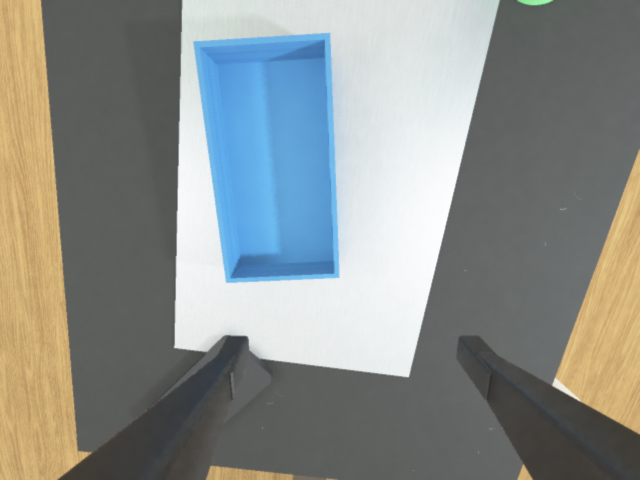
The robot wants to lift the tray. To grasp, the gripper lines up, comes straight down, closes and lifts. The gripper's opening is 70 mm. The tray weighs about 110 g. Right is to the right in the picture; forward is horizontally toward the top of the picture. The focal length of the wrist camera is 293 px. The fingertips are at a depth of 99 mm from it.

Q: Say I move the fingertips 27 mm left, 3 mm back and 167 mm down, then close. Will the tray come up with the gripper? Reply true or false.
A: true
